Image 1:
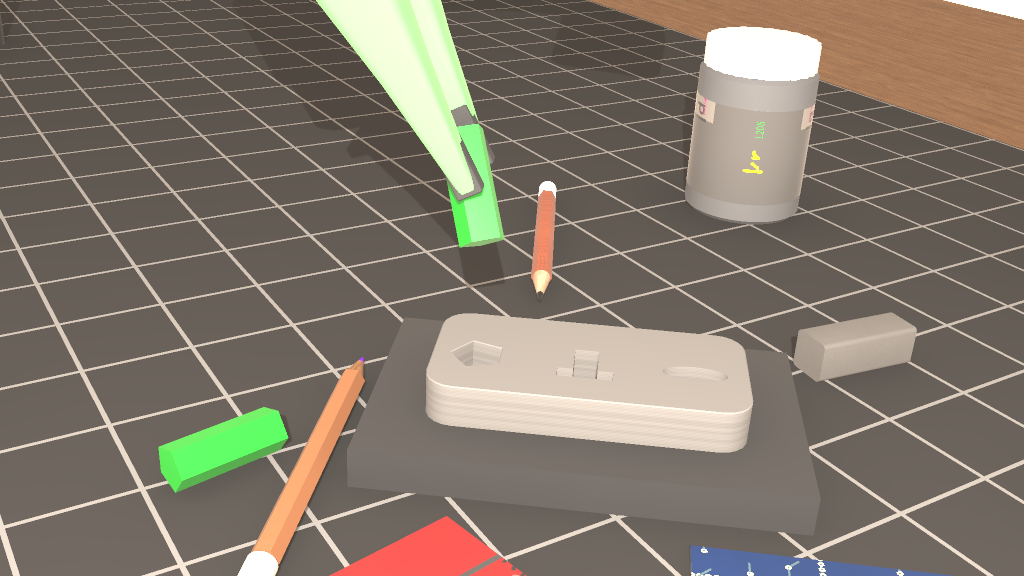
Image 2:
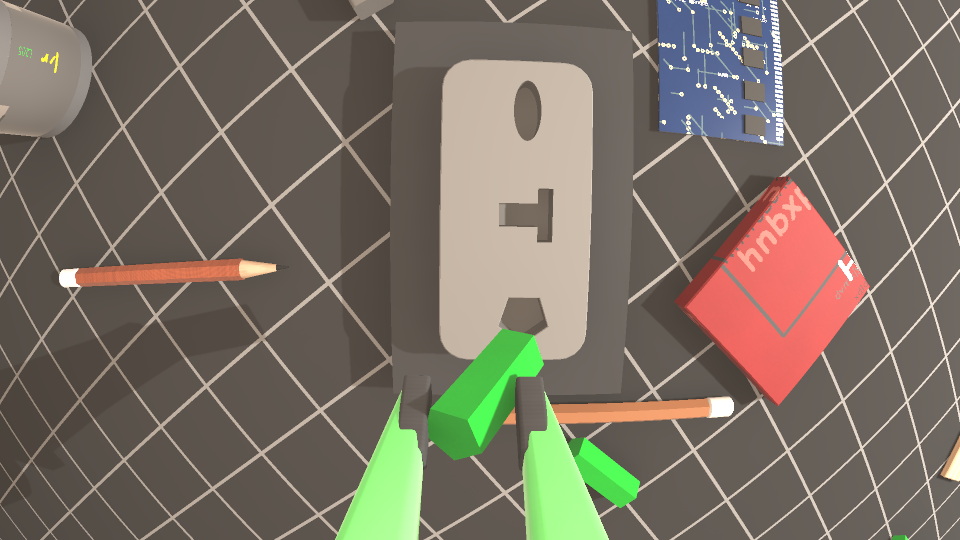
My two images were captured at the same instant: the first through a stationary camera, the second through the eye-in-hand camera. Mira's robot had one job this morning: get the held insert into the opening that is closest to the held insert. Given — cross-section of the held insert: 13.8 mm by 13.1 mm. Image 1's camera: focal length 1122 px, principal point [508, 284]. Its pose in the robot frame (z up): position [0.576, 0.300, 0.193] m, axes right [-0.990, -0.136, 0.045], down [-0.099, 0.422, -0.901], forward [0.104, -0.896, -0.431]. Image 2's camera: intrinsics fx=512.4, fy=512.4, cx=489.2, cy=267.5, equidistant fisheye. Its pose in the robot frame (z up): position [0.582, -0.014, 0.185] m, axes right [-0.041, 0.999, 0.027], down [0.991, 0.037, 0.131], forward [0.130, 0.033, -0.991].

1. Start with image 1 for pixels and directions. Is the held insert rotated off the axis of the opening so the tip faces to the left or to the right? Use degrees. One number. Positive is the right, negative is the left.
+13
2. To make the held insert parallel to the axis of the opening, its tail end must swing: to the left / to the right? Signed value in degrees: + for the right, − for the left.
+13
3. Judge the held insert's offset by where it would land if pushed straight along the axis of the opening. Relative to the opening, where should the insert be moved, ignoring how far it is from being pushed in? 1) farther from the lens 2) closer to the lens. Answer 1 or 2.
2
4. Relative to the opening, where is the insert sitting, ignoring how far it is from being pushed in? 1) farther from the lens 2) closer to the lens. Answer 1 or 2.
1
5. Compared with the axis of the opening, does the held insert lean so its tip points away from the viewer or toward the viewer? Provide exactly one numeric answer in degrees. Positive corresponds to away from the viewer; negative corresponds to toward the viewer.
-30
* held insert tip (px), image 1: [483, 242]
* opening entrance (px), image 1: [478, 353]
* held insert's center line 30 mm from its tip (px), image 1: [464, 144]
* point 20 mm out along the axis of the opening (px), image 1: [480, 294]
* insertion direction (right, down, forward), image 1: [-0.04, 0.90, 0.43]
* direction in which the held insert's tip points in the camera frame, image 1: [0.19, 0.98, -0.07]
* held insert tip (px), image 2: [518, 351]
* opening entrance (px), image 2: [523, 318]
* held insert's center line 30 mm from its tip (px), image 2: [460, 423]
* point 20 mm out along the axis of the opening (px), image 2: [529, 334]
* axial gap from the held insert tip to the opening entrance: 35 mm
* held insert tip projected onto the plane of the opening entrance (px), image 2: [509, 319]
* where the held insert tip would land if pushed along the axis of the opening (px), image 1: [479, 346]
